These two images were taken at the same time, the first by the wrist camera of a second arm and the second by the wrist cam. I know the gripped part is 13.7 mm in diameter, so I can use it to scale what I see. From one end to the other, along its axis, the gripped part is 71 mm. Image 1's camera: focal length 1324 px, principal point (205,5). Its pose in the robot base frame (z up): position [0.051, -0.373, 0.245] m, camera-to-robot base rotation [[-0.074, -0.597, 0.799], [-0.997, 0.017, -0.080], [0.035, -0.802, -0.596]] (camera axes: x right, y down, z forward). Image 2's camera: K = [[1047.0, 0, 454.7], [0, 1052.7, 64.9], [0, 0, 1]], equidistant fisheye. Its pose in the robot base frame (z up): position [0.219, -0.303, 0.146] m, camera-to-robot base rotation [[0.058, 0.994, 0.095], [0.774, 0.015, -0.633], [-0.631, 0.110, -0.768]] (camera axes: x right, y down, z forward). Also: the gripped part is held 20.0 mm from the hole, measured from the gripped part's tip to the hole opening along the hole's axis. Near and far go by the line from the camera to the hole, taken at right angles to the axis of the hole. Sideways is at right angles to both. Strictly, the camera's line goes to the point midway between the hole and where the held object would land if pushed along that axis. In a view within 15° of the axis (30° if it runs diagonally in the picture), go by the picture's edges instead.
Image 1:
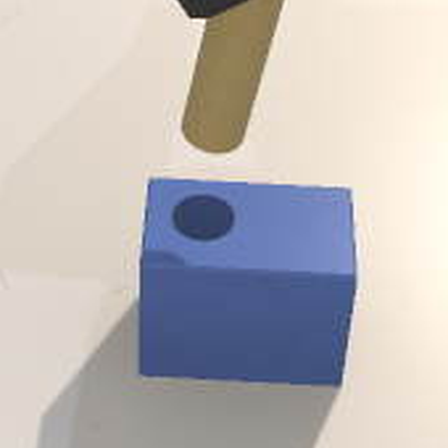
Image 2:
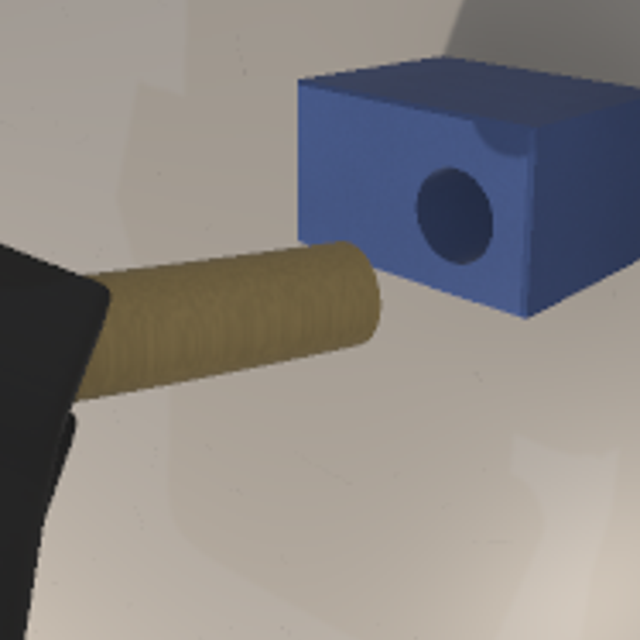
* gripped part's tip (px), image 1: (212,129)
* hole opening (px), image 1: (203,217)
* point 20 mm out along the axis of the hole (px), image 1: (206,149)
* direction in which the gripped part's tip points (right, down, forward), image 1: [-0.18, 0.74, 0.65]
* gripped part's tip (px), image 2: (347,293)
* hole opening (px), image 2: (453,216)
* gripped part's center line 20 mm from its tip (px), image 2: (212,317)
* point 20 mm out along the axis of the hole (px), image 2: (353,250)
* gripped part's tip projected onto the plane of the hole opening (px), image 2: (446,256)
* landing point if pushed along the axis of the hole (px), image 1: (209,197)
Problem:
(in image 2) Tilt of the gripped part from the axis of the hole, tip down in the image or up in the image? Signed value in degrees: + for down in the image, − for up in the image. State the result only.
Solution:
8
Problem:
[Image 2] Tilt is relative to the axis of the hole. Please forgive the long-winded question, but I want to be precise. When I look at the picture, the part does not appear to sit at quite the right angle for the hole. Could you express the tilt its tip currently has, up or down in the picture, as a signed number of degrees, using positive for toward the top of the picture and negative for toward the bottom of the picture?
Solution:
-8°
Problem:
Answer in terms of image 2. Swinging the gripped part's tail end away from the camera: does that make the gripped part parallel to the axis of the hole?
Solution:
no
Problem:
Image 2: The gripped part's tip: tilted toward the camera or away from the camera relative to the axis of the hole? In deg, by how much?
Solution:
5° toward
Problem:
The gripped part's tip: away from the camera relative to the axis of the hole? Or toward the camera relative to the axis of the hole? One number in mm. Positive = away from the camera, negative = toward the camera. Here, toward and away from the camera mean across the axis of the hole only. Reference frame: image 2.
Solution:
3.9
